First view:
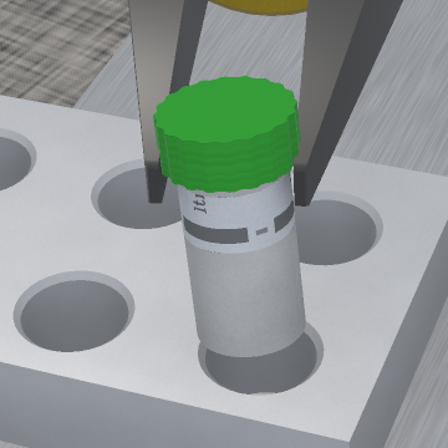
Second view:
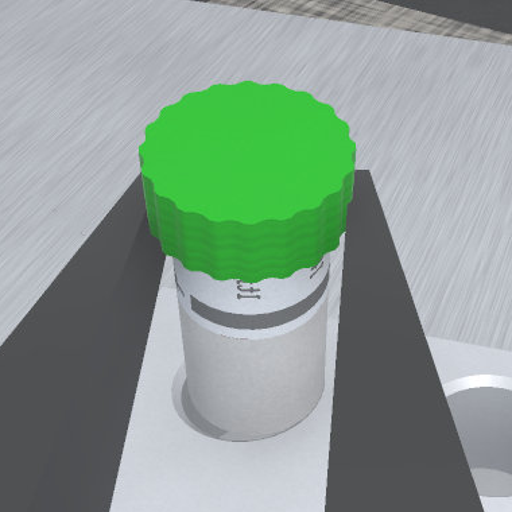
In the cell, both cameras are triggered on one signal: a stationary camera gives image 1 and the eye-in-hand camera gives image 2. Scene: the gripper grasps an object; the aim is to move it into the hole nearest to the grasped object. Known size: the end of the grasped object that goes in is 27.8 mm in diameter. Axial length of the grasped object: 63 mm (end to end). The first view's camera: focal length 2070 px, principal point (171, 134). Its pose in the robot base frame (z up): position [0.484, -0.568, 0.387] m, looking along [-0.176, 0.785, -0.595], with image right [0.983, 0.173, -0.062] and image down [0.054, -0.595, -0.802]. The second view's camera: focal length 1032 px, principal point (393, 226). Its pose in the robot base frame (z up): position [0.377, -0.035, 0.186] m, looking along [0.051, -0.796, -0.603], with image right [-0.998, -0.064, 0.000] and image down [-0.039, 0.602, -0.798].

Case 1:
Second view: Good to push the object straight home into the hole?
Not yet. Tilt the object's back end 3 degrees to the left and 9 degrees further from the camera, pivoting on its lower end. Move the object 1.7 mm to the left and 3.7 mm further from the camera. Then guide it straight in.

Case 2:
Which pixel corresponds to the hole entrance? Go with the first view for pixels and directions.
(260, 351)

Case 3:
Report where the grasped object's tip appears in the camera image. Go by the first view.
(251, 329)

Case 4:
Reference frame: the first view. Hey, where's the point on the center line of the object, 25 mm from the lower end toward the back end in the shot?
(241, 245)

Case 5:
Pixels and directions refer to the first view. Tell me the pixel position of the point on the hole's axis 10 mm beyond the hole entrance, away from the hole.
(259, 321)

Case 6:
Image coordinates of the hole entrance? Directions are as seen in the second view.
(248, 383)

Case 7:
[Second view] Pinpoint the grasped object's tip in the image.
(256, 380)

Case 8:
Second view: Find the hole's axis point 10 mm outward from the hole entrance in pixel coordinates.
(244, 348)

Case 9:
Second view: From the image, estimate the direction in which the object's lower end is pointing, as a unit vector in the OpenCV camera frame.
[-0.07, 0.70, 0.71]

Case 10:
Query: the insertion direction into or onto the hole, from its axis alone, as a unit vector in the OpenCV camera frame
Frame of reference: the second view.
[0.00, 0.80, 0.60]

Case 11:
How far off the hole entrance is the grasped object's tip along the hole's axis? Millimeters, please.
4.3 mm

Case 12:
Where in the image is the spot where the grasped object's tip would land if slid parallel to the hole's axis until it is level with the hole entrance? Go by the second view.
(258, 394)

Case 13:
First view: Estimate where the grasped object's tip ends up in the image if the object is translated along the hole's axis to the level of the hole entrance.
(252, 341)

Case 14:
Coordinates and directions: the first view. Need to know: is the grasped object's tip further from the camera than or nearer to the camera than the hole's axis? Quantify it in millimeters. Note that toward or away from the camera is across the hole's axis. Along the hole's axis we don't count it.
3.6 mm further

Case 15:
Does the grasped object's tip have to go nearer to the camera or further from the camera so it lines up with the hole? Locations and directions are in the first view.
nearer

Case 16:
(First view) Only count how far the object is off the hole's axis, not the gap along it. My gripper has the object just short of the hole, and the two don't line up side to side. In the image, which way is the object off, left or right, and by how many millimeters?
Left, 2.0 mm

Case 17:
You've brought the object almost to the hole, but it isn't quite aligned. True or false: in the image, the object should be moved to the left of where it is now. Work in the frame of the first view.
False
